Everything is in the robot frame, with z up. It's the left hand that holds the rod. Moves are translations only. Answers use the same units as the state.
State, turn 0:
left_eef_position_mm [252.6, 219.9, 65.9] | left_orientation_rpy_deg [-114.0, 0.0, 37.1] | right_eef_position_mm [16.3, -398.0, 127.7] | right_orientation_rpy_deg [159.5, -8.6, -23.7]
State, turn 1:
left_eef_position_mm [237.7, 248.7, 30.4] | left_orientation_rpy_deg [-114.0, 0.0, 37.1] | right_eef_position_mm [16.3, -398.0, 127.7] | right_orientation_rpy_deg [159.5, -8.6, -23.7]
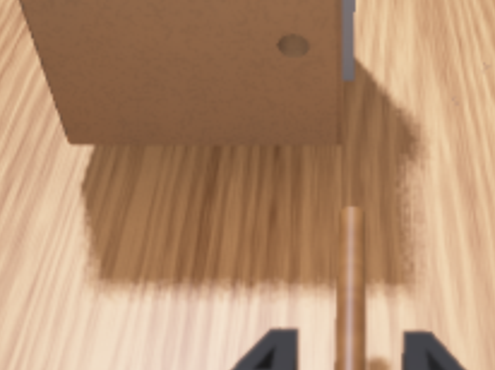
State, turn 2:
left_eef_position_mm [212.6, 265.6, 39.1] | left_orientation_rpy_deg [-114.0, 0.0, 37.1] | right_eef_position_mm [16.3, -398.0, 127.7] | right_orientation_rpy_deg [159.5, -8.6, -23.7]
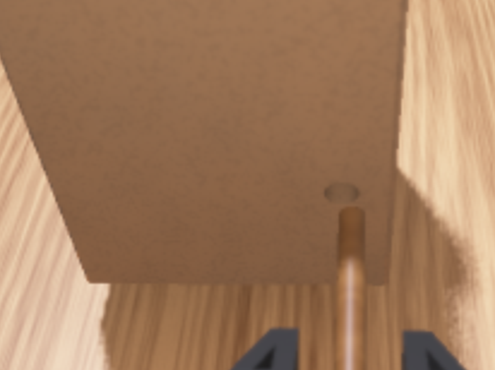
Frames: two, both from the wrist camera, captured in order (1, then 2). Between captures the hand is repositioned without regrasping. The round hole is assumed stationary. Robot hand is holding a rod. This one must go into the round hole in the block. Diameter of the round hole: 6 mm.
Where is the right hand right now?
[16.3, -398.0, 127.7]

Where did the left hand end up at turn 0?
[252.6, 219.9, 65.9]

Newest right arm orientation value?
[159.5, -8.6, -23.7]

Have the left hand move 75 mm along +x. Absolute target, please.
[287.6, 265.6, 39.1]
